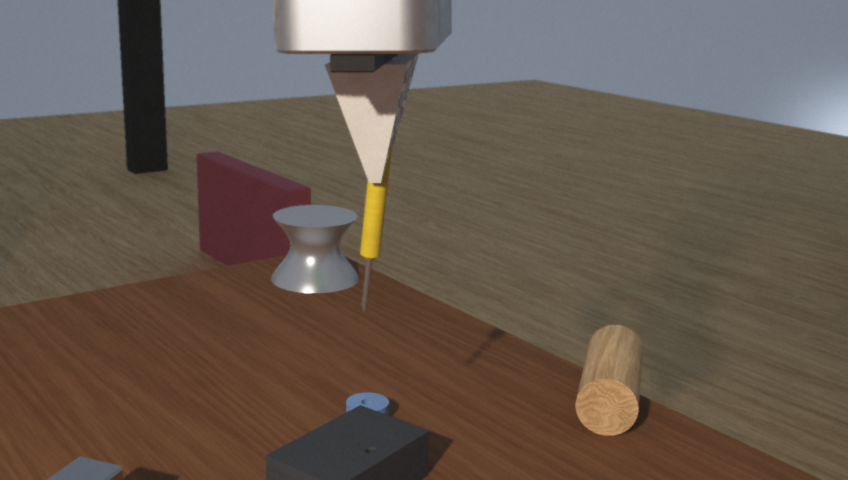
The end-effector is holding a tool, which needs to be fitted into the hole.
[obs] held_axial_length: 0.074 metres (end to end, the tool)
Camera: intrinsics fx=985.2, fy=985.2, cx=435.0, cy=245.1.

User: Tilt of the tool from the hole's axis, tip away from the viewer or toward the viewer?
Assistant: away
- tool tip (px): [363, 312]
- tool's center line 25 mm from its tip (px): [369, 257]
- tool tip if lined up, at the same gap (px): [373, 312]
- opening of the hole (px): [370, 450]
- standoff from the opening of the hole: 64 mm
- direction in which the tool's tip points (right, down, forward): [-0.12, 0.93, 0.36]
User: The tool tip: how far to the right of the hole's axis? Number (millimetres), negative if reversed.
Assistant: -4
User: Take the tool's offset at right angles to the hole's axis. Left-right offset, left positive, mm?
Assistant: 4 mm
